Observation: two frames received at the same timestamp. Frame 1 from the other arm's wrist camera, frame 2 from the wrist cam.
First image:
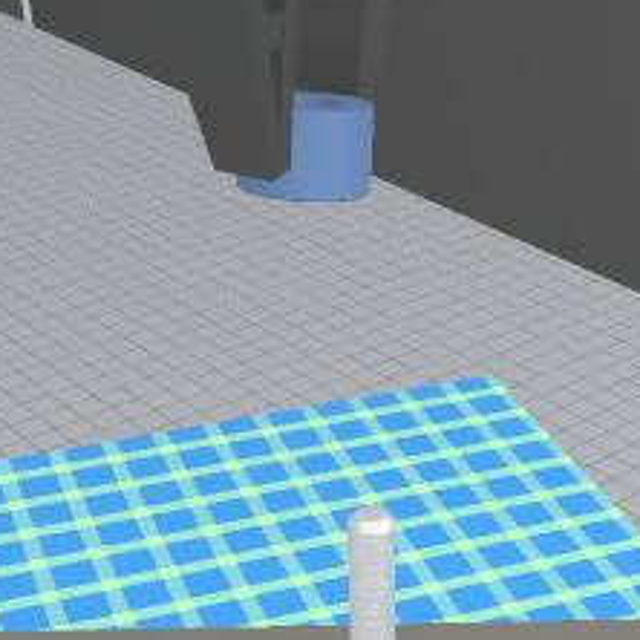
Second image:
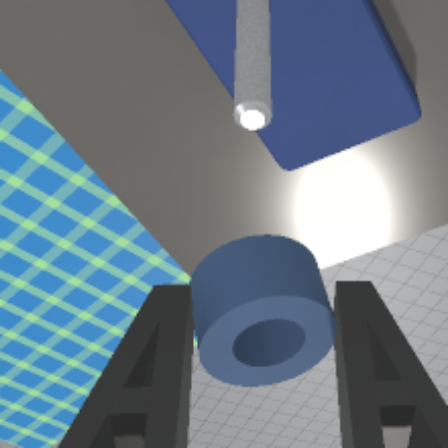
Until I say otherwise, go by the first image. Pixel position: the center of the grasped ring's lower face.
[303, 188]

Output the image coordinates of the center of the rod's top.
[371, 514]

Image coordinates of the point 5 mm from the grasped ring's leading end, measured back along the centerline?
[304, 145]

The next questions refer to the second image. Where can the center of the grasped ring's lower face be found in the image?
[254, 280]

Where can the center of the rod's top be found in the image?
[252, 119]

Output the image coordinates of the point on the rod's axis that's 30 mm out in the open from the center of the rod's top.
[252, 249]

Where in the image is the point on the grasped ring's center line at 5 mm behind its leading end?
[261, 310]

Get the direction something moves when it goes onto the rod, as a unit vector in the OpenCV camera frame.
[-0.06, -0.68, 0.73]

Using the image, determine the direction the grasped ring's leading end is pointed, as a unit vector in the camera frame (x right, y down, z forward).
[-0.24, -0.65, 0.73]

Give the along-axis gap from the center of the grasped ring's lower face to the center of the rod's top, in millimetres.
44 mm

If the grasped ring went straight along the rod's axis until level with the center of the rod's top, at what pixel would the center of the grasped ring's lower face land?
[254, 75]

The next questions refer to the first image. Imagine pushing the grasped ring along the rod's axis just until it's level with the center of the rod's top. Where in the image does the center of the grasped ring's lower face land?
[314, 497]

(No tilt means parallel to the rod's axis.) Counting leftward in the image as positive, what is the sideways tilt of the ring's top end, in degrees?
-3°

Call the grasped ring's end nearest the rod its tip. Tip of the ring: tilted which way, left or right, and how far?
3° to the left

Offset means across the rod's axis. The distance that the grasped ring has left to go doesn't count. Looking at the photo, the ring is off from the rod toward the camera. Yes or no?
No

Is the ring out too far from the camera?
Yes

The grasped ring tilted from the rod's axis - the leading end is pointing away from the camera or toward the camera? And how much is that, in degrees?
toward, 10°

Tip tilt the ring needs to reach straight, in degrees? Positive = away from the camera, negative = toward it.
+10°
